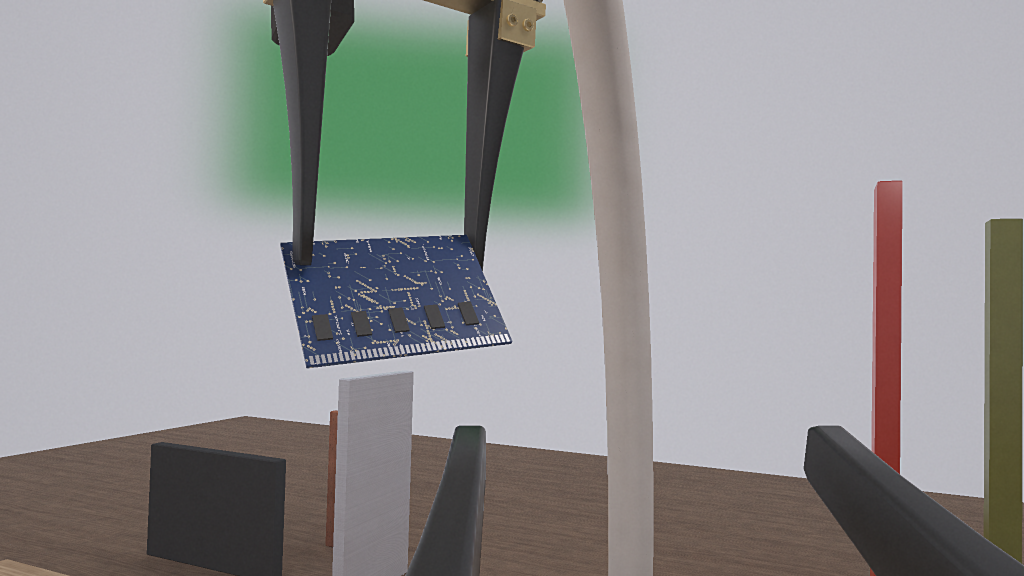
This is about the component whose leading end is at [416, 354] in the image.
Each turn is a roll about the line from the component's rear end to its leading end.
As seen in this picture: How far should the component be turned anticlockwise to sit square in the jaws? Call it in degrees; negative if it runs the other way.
-10
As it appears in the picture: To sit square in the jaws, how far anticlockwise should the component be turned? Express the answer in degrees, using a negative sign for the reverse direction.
-10
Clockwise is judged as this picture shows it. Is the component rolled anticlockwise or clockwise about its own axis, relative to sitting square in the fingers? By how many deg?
10° anticlockwise
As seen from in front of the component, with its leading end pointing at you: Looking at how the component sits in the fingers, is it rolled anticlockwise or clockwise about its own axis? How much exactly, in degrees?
10° anticlockwise
